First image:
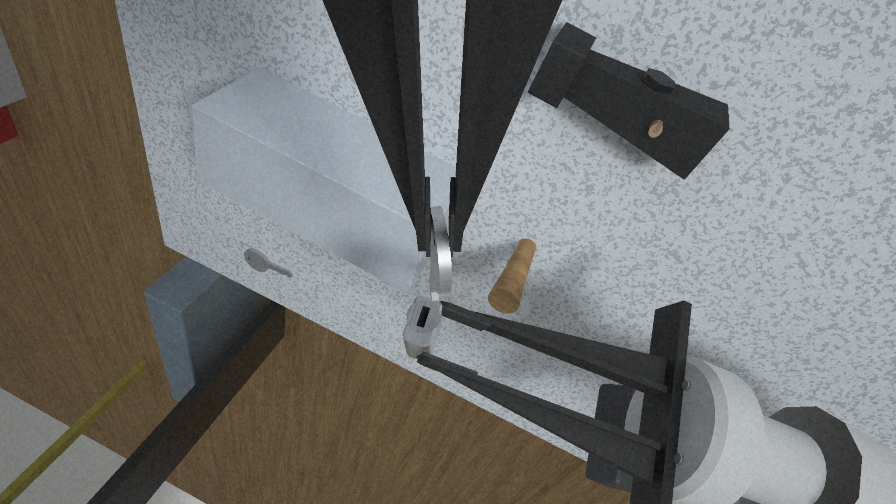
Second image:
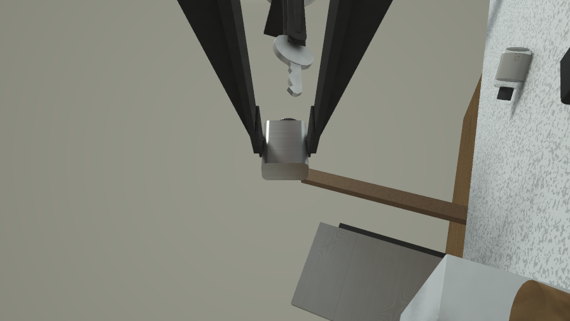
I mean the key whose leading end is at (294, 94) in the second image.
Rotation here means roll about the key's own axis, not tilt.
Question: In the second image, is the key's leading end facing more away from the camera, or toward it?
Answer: toward

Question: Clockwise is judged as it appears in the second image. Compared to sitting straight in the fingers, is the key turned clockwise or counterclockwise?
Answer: clockwise
